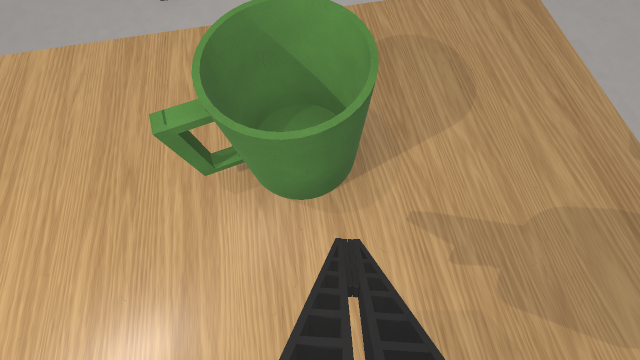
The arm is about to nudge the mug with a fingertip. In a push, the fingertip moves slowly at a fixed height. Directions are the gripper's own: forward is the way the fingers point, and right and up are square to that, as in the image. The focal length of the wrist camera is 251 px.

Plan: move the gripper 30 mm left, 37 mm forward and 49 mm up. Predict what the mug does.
It slides along with almost no turn.

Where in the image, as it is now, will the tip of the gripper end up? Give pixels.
[296, 128]

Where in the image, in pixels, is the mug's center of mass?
[288, 124]

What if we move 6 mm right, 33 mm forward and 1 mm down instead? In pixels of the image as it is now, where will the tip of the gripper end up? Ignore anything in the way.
[353, 216]

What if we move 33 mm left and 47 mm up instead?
[275, 142]

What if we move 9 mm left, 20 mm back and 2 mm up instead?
[329, 263]
